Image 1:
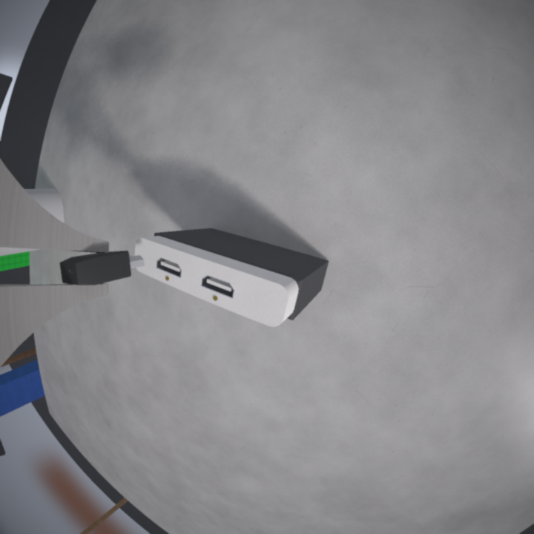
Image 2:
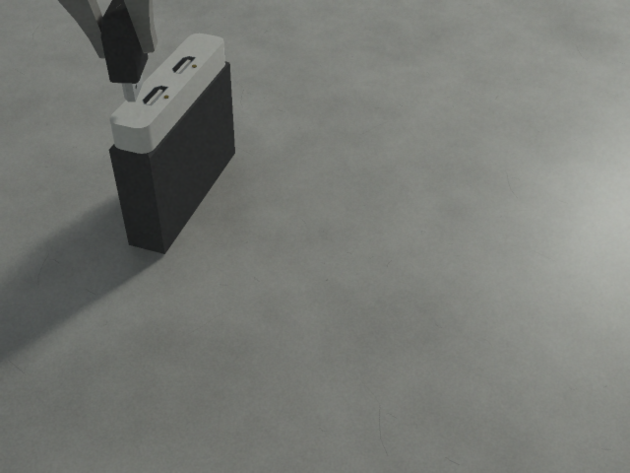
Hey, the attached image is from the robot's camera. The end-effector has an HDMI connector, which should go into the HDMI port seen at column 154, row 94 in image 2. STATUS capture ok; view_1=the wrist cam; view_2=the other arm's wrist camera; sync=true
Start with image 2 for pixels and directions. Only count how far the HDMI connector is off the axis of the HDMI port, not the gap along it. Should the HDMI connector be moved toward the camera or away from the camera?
away from the camera
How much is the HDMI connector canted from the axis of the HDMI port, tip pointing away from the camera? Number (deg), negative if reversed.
0
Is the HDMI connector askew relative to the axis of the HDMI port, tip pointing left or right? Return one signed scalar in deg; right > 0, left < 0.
1
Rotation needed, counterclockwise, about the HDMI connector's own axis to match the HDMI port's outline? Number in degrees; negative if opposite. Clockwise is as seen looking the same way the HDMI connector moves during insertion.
-16
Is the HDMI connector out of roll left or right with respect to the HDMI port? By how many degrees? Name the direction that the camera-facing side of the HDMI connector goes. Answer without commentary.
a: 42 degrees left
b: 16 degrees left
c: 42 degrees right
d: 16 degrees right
d
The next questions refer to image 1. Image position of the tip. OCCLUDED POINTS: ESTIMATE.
[134, 260]
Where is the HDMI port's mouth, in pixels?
[168, 266]
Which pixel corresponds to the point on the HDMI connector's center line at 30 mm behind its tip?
[73, 272]
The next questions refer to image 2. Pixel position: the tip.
[133, 92]
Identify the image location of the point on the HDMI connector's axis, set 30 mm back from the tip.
[119, 16]
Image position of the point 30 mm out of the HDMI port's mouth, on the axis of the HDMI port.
[143, 23]
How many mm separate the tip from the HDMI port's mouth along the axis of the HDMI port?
9 mm
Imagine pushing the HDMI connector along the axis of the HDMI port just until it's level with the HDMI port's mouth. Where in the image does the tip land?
[137, 111]
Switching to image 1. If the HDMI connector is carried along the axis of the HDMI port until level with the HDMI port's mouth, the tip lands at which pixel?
[148, 257]
